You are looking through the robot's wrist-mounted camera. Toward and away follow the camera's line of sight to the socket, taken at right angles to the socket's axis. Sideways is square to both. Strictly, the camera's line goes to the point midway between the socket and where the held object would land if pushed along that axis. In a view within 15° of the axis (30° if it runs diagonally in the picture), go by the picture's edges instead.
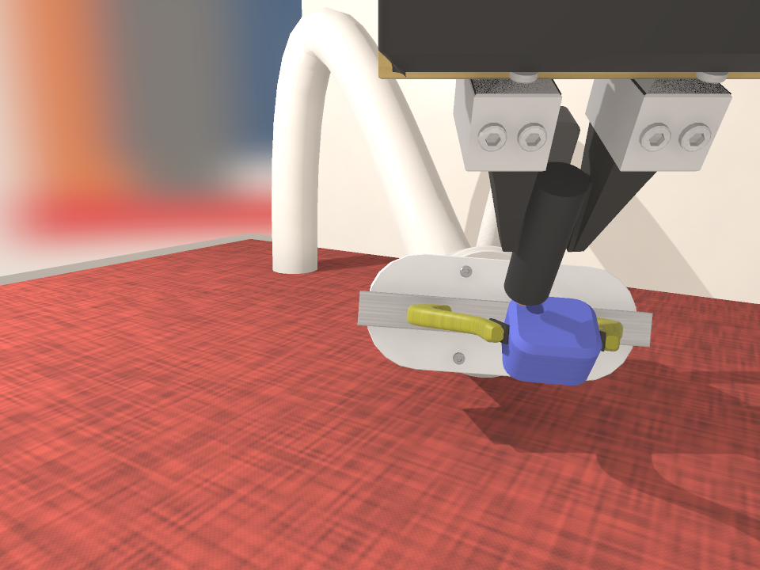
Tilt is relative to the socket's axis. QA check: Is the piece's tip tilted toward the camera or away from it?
The tip is tilted 2° away from the camera.
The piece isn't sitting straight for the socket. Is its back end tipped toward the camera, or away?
Toward
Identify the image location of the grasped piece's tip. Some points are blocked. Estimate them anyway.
[523, 299]
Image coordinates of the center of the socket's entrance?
[535, 306]
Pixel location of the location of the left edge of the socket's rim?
[525, 303]
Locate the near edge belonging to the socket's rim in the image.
[533, 313]
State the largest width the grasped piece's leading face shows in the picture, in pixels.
18
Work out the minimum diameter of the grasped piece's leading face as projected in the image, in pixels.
13
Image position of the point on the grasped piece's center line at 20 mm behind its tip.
[537, 253]
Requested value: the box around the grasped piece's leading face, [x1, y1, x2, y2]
[514, 292, 531, 306]
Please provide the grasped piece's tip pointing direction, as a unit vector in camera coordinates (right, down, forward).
[0.00, 0.65, 0.76]
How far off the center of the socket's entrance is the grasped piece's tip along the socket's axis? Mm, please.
3.2 mm
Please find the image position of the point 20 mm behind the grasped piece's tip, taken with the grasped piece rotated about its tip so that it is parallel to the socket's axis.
[536, 251]
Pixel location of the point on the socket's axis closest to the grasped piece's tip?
[537, 299]
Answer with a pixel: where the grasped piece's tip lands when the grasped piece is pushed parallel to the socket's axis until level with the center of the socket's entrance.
[521, 306]
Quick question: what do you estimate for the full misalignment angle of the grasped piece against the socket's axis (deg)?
3
